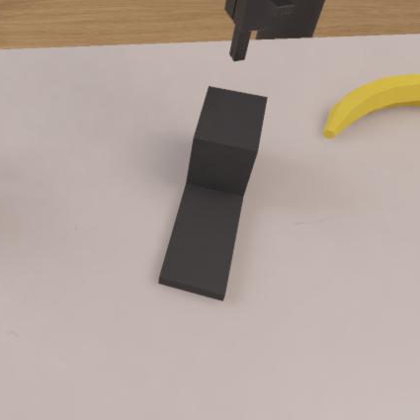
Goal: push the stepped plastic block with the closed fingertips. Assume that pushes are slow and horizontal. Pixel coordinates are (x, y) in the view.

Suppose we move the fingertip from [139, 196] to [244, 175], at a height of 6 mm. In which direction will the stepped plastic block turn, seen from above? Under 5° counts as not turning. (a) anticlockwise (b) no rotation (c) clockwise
a
